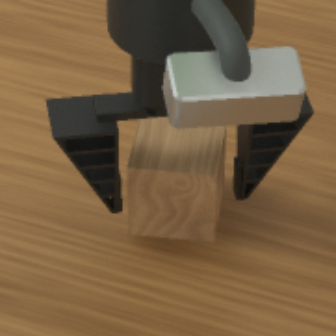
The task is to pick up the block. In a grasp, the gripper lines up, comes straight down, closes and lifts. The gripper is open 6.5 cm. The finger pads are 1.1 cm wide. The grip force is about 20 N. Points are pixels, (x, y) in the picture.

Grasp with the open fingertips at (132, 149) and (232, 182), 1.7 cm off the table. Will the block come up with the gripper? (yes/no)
yes
